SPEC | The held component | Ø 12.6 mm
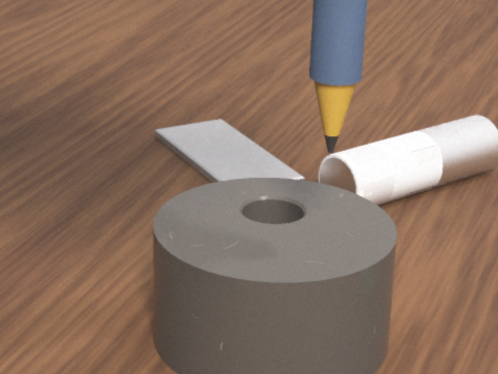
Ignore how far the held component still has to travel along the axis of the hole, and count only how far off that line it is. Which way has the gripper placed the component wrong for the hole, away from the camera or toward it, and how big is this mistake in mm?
Toward the camera, 34 mm.
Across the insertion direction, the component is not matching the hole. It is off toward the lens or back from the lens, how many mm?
Toward the lens, 34 mm.
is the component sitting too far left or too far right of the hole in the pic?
too far right
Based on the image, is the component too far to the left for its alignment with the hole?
No
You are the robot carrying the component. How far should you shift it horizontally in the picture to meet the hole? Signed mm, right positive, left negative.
-14 mm
